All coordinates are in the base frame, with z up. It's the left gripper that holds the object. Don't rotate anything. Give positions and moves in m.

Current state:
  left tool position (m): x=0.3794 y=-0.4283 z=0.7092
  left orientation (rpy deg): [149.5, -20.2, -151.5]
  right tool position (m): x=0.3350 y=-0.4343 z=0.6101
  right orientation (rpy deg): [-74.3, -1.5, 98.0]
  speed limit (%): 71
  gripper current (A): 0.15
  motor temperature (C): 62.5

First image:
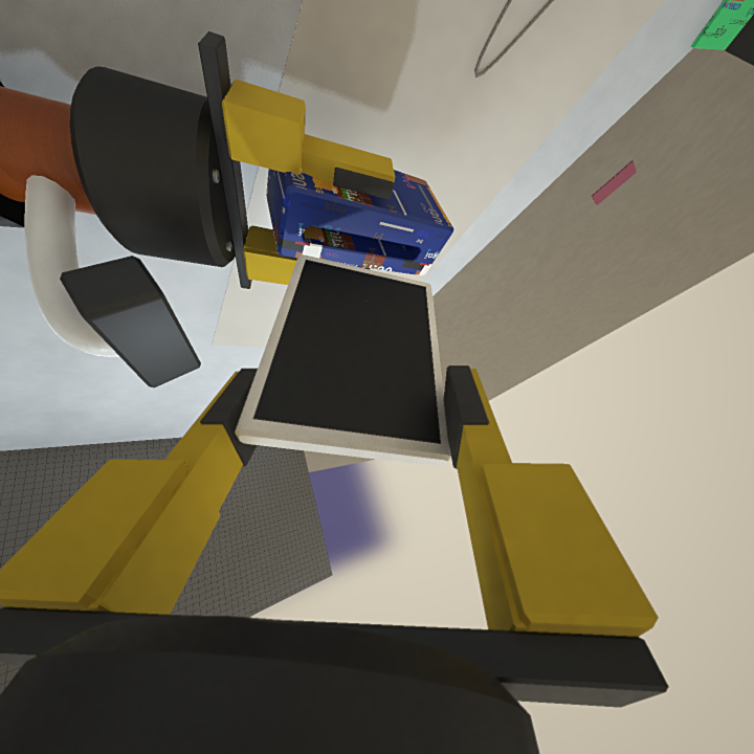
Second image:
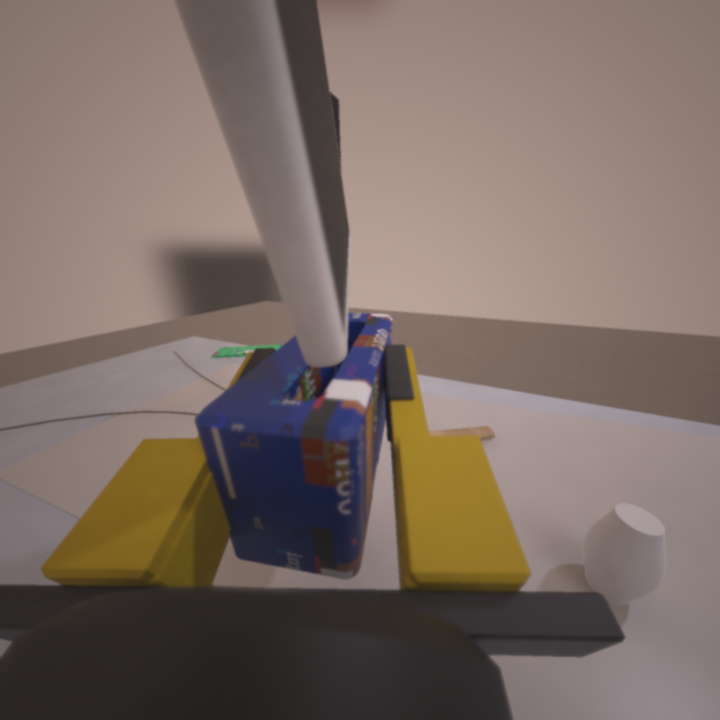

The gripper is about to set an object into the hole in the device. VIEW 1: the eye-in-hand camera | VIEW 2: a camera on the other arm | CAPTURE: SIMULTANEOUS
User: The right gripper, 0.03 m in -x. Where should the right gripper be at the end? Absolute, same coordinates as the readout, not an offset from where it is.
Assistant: x=0.3050 y=-0.4343 z=0.6101
